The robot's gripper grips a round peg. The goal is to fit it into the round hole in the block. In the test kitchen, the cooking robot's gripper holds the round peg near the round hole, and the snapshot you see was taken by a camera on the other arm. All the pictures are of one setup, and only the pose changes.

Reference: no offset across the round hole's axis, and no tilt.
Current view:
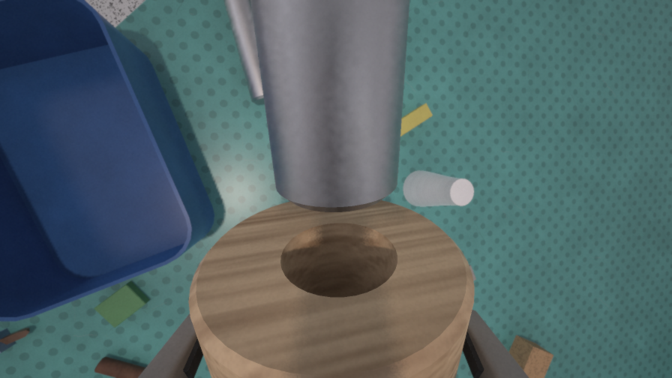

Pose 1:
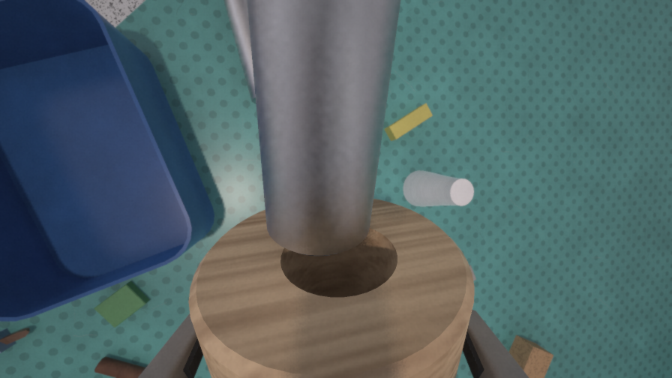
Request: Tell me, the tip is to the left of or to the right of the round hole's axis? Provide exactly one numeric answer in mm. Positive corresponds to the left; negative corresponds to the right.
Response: 4.3
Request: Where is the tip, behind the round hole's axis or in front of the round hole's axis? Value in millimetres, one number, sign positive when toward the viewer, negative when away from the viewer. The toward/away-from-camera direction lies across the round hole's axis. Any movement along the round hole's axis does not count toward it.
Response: -4.9
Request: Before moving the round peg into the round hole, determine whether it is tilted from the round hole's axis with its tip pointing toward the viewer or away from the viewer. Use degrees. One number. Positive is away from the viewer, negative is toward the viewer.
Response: 4
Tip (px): (318, 227)

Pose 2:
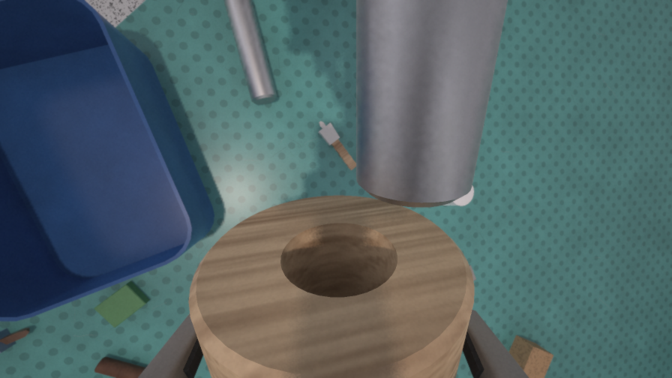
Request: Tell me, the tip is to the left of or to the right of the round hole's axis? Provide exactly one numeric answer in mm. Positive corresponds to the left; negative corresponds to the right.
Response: -15.4
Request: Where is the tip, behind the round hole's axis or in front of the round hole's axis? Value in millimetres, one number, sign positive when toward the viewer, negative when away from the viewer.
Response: -6.9
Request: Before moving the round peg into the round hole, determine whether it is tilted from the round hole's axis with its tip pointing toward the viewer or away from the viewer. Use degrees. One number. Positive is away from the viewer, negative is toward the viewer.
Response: 0
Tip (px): (410, 187)

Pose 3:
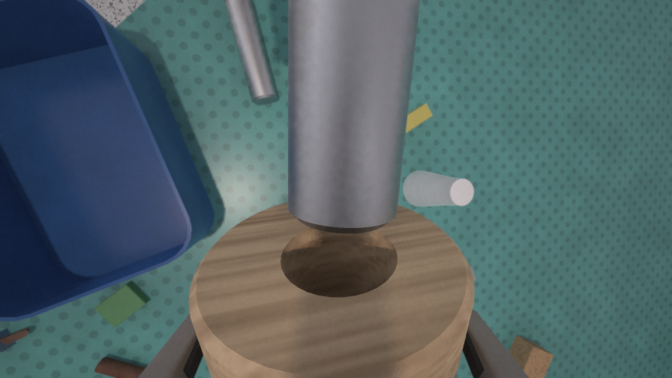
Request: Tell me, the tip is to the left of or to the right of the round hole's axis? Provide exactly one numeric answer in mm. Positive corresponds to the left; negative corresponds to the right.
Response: -0.9
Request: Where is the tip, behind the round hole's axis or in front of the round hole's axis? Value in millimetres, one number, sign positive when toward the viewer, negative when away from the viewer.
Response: -2.7
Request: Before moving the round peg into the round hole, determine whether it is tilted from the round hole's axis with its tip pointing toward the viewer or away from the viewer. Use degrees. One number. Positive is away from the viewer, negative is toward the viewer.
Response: -9
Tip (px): (341, 215)

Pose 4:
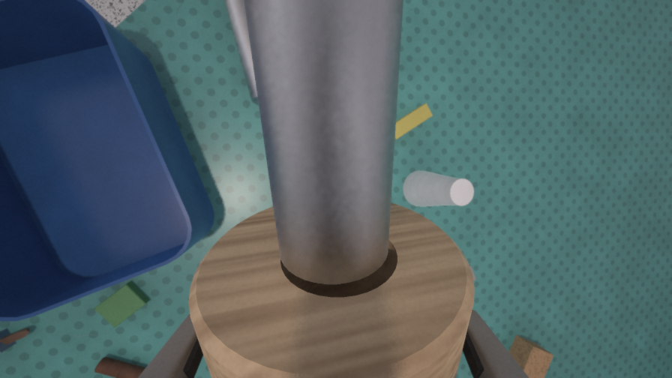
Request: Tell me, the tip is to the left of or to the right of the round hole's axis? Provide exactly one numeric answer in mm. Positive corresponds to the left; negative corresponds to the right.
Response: 1.0
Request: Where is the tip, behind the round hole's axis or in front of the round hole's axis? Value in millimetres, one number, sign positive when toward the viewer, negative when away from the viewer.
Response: 0.1
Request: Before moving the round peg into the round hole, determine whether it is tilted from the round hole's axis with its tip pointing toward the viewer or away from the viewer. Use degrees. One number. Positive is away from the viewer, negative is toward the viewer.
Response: 0
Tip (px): (334, 252)

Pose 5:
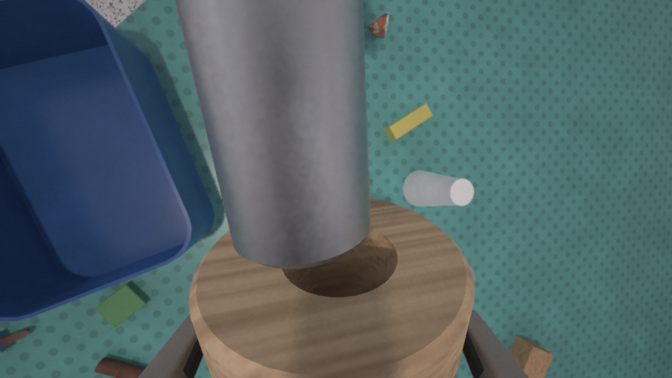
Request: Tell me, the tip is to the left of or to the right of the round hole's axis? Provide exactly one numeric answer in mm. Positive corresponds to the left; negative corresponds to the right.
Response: 6.6
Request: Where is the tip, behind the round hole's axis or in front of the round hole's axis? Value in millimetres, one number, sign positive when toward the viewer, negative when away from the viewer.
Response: 7.9
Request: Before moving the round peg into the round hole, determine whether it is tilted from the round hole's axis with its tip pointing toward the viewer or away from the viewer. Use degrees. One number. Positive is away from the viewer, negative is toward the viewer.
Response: -4
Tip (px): (304, 234)
